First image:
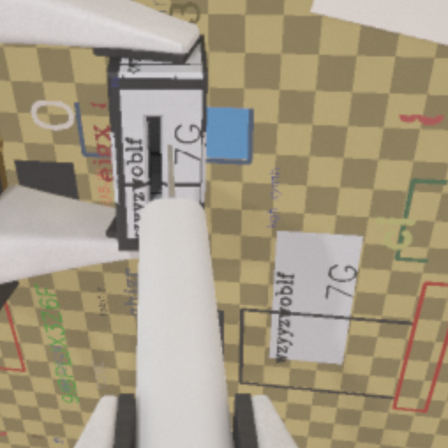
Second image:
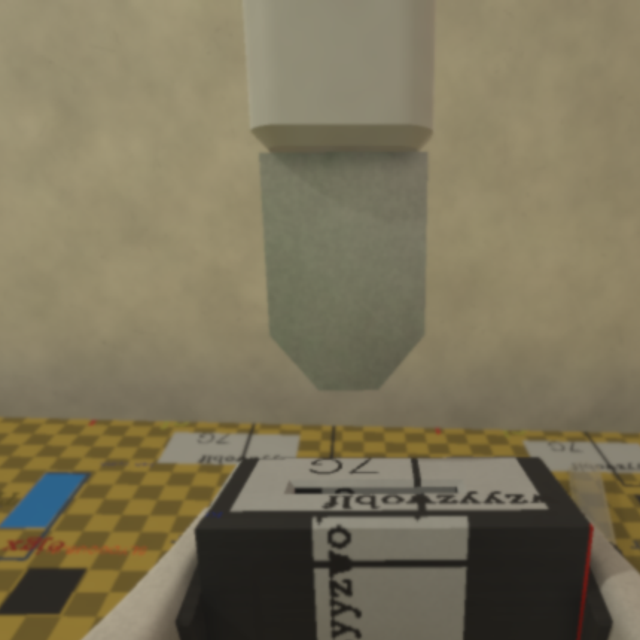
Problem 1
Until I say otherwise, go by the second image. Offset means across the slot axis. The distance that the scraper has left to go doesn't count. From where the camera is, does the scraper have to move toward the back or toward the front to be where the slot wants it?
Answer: front
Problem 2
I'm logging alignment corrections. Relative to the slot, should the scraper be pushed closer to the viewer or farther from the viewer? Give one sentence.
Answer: It should be pushed closer to the viewer.
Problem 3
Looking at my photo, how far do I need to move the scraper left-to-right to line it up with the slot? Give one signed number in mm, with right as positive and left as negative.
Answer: +3.8 mm
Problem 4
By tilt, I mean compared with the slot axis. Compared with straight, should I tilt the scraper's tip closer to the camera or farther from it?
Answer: Farther from the camera.
